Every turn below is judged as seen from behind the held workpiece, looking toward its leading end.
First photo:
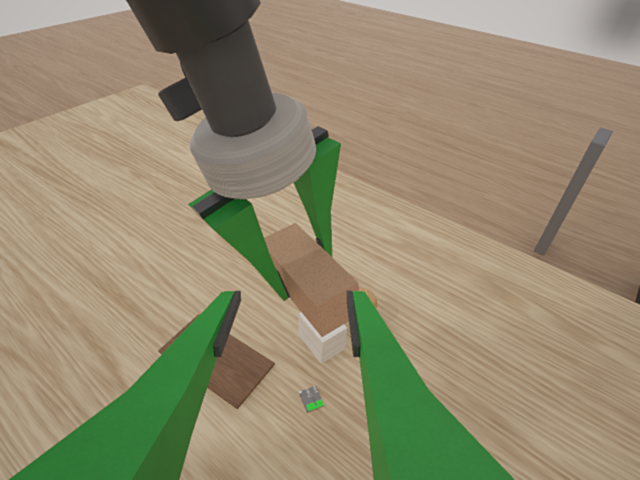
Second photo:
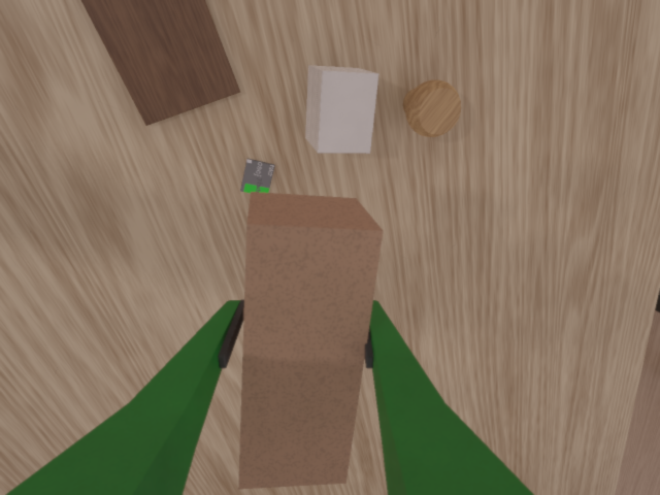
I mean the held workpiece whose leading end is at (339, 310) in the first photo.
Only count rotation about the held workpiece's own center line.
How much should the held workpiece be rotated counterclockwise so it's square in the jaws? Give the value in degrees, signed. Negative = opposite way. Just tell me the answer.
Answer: -8
